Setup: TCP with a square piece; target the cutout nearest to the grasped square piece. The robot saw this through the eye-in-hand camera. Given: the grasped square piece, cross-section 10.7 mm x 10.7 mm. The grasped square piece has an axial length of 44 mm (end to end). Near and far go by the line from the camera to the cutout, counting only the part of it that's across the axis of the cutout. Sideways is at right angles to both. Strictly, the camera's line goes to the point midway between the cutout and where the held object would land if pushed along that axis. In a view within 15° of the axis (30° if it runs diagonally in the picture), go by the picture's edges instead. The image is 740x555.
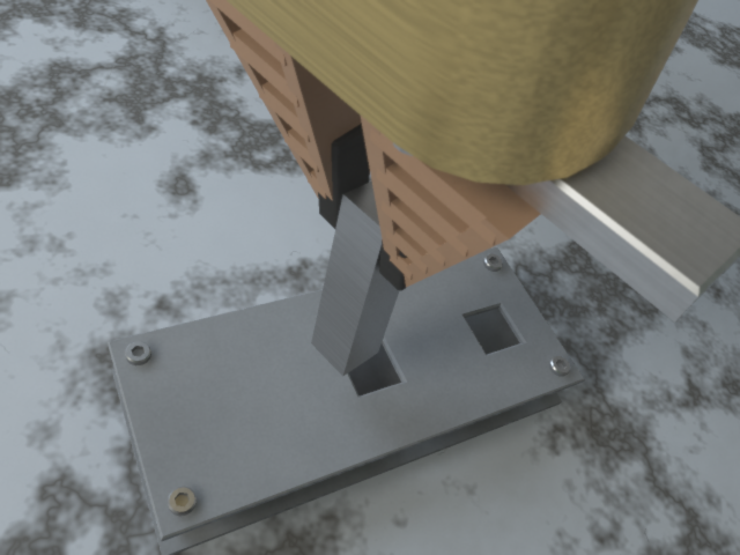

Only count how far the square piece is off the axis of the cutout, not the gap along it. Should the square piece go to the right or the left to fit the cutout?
It should go to the right.

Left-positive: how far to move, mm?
-7 mm

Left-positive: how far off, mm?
7 mm

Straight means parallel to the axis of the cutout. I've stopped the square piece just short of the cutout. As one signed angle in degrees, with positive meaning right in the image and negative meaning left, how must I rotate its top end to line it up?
4°

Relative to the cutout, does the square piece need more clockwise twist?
Yes.

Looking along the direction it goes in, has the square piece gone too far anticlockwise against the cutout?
Yes

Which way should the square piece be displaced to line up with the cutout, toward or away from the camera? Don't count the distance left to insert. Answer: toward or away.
away

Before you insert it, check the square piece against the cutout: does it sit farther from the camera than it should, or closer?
Closer

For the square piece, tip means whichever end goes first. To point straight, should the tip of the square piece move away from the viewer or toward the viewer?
away

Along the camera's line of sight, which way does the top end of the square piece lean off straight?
Away from the camera

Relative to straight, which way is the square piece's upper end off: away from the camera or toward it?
Its upper end is off away from the camera.
